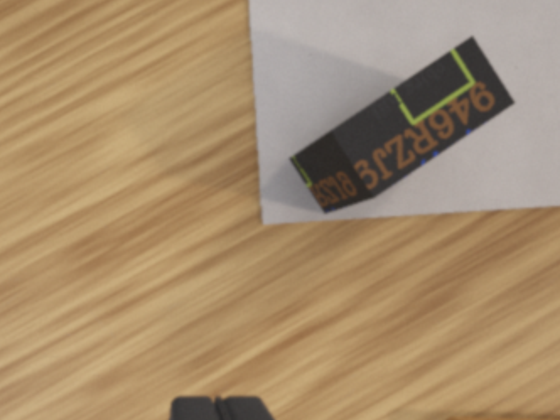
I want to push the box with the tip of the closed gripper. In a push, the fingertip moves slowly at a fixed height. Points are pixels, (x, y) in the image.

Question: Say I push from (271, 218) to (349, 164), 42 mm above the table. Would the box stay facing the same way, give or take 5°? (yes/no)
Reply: yes
